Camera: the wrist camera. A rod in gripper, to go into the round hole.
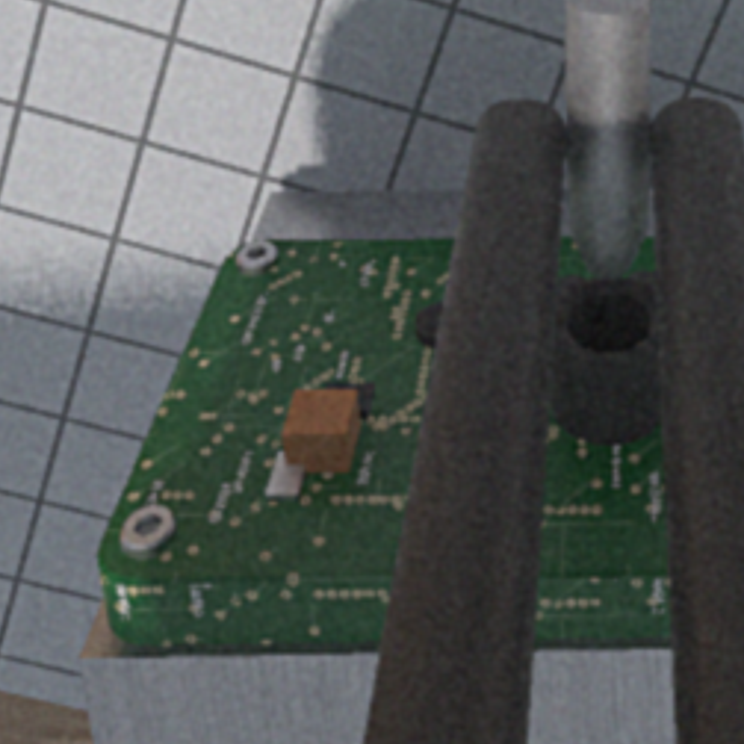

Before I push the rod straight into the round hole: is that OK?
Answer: Yes. It's lined up and straight, so guide it straight in.

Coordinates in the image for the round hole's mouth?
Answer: (609, 315)

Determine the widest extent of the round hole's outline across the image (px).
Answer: 86

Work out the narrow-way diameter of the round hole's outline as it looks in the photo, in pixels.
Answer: 60

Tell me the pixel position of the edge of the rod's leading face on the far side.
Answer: (608, 250)

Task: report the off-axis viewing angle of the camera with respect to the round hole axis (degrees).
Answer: 49.2

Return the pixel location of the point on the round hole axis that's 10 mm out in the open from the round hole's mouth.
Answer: (608, 246)

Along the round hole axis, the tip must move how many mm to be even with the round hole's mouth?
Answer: 7 mm

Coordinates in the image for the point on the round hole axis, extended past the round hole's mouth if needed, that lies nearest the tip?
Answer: (608, 264)
